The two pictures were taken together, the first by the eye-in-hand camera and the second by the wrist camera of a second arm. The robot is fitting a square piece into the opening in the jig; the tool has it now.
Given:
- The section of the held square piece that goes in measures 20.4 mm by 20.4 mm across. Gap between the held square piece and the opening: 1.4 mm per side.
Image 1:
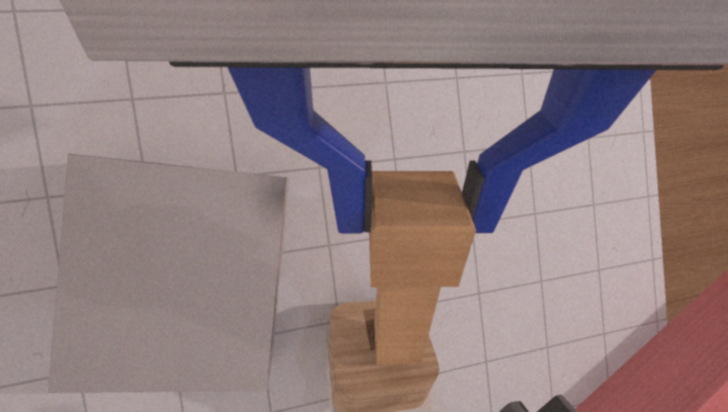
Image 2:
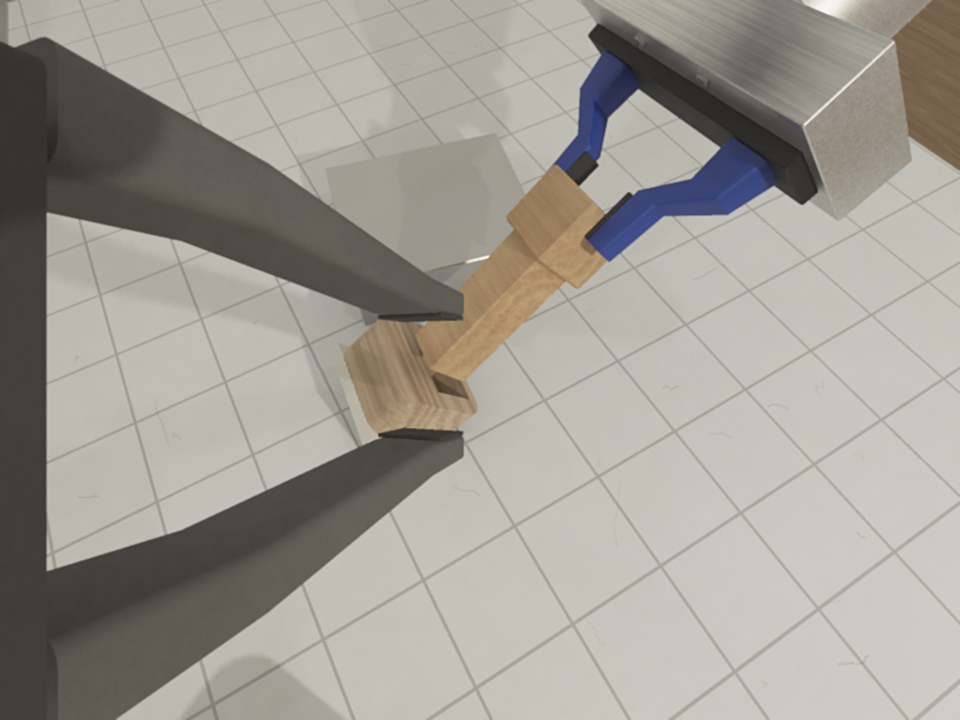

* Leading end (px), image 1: (396, 342)
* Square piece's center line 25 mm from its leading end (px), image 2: (478, 318)
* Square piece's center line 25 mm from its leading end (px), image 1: (401, 313)
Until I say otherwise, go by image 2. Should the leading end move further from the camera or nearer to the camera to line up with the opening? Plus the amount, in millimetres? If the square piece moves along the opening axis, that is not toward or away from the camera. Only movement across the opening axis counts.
11.3 mm further
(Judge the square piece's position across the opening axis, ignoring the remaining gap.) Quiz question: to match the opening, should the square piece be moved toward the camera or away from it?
Away from it
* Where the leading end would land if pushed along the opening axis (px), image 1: (394, 351)
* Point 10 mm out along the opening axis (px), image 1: (391, 316)
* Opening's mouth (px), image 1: (388, 327)
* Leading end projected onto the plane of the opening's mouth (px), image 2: (425, 369)
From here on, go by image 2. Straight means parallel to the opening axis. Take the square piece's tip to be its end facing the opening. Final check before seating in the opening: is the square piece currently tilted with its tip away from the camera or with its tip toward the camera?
It is tilted with its tip 2° toward the camera.
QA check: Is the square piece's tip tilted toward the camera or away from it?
The tip is tilted 2° toward the camera.
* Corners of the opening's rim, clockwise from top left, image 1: (362, 309), (404, 306), (415, 345), (370, 350)
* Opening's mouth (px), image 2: (444, 375)
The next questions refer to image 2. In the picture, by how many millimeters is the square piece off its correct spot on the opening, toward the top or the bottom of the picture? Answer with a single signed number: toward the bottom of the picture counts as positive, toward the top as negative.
-7.2 mm
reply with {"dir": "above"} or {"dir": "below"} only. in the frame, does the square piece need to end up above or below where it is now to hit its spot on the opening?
{"dir": "below"}
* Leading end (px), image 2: (439, 358)
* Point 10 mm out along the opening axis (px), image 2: (460, 362)
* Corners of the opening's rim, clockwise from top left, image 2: (419, 349), (450, 359), (469, 399), (438, 392)
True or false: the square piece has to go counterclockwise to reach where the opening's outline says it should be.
True.
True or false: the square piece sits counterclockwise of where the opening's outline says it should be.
False.
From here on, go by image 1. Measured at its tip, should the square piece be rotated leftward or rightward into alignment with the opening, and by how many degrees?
Leftward, 5°
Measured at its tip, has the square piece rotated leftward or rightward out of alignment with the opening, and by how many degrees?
Rightward, 5°
